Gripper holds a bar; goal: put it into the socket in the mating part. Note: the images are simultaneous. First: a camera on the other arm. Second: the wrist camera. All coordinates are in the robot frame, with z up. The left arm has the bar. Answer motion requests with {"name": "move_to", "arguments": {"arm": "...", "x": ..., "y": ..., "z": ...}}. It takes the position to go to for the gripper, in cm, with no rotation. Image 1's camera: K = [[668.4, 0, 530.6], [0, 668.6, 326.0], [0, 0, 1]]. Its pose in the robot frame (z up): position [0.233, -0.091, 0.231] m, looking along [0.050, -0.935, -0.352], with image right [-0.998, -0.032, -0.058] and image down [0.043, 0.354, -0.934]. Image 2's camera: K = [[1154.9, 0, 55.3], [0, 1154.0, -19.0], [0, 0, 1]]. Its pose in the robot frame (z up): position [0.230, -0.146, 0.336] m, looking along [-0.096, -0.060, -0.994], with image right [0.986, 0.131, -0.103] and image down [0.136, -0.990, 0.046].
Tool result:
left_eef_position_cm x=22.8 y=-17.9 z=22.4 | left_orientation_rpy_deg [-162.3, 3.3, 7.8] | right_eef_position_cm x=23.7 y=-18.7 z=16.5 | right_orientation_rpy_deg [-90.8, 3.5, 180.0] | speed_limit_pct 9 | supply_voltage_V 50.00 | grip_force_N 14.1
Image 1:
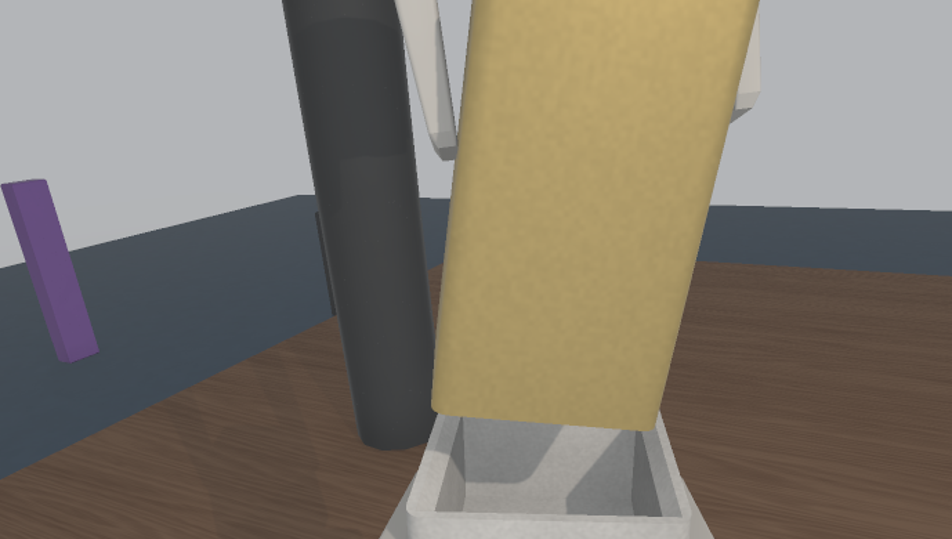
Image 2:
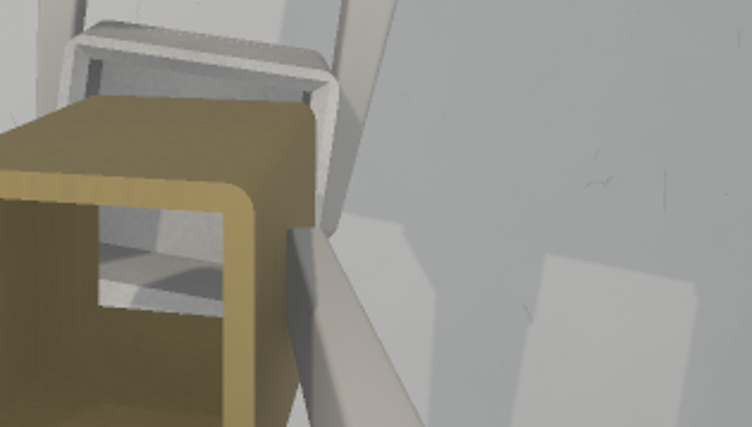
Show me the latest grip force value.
14.1 N
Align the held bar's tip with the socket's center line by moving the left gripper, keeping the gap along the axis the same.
{"name": "move_to", "arguments": {"arm": "left", "x": 22.6, "y": -17.8, "z": 22.4}}
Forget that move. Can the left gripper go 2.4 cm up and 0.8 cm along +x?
{"name": "move_to", "arguments": {"arm": "left", "x": 23.6, "y": -17.9, "z": 24.8}}
